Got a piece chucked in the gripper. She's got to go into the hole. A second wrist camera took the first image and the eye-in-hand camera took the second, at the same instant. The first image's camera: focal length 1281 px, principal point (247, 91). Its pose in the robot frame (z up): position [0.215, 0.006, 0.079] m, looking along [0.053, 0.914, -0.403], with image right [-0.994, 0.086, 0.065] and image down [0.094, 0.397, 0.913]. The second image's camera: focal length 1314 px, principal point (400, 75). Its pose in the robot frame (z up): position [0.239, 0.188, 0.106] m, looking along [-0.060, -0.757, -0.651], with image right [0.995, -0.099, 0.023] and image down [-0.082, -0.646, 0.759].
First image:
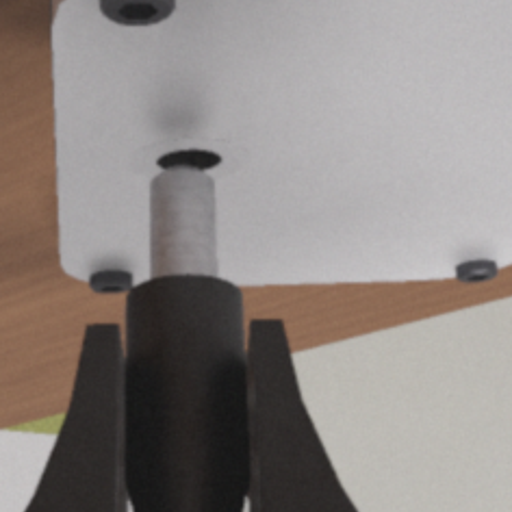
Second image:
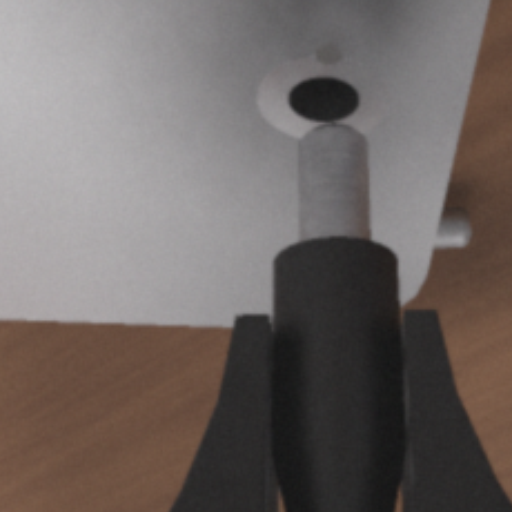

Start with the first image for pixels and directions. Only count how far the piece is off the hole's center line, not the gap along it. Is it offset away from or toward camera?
Toward
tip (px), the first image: (181, 176)

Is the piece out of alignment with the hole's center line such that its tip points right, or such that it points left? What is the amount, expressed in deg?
1° right

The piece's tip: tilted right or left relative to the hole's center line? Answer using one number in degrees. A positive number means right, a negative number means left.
1
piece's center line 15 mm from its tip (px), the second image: (336, 313)
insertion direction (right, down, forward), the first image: [-0.06, -0.91, 0.40]
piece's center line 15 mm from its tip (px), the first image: (185, 345)
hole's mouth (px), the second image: (323, 99)

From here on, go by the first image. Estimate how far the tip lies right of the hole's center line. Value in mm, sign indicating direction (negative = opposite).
-1

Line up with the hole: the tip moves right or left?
right
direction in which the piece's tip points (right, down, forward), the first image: [-0.04, -0.85, 0.53]

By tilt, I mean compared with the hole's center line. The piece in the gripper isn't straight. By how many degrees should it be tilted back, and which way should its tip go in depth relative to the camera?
8°, tip toward the camera

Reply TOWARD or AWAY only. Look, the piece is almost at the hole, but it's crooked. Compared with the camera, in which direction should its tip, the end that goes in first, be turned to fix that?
TOWARD
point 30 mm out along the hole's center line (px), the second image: (317, 459)
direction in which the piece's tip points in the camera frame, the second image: [-0.04, -0.85, 0.53]
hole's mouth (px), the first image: (189, 160)
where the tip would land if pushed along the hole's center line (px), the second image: (333, 114)
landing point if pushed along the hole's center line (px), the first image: (180, 153)
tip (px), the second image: (333, 135)

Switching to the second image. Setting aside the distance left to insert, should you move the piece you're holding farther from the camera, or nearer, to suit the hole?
Nearer

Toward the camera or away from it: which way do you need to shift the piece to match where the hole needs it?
Toward
